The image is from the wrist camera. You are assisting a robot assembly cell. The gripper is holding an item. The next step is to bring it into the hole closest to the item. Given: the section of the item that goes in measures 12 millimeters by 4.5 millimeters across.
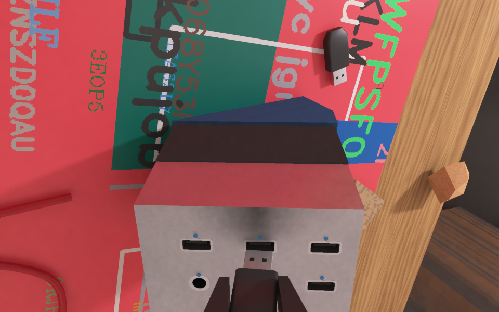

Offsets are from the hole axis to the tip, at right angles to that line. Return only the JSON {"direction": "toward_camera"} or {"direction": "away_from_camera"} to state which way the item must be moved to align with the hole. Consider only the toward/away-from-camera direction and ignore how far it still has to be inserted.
{"direction": "toward_camera"}
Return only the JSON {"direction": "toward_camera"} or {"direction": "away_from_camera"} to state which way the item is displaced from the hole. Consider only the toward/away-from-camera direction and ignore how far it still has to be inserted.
{"direction": "away_from_camera"}
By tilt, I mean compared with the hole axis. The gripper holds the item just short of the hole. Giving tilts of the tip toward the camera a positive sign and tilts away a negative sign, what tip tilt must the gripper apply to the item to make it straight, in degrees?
-7°
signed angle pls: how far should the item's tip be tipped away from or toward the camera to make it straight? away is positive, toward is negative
+7°
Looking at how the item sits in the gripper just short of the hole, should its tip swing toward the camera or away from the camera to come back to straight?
Its tip should swing 7° away from the camera.
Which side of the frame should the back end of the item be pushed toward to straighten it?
Right
